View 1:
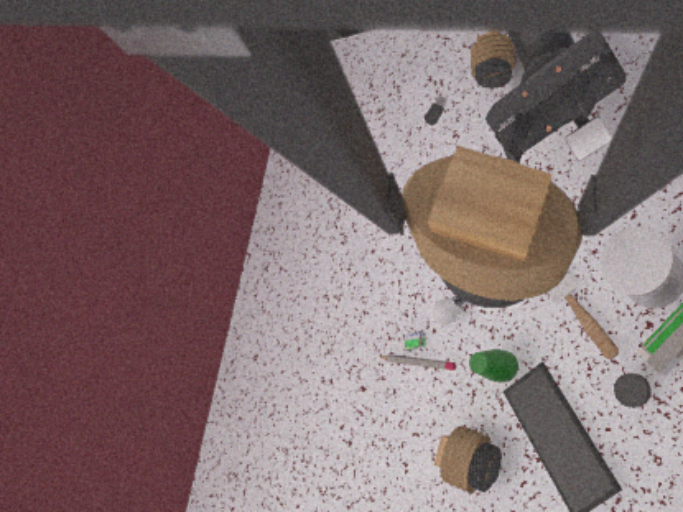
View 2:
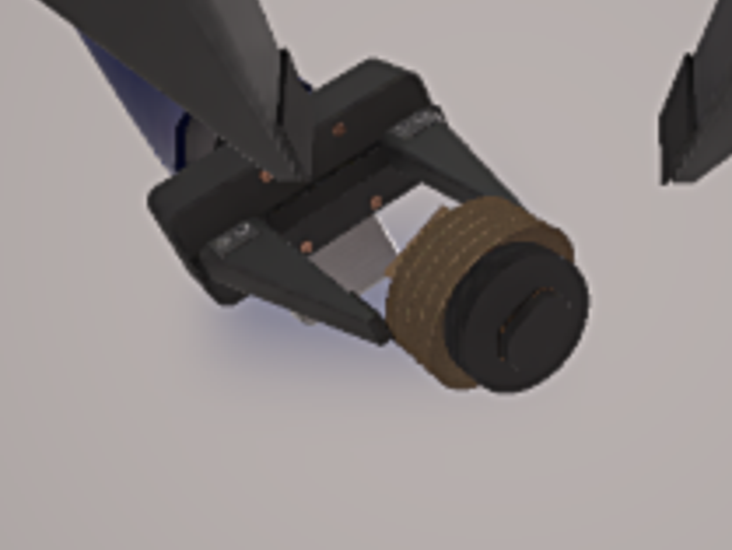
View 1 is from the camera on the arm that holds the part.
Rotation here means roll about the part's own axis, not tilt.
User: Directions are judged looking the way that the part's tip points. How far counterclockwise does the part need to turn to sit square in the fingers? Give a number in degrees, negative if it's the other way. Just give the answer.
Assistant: 18
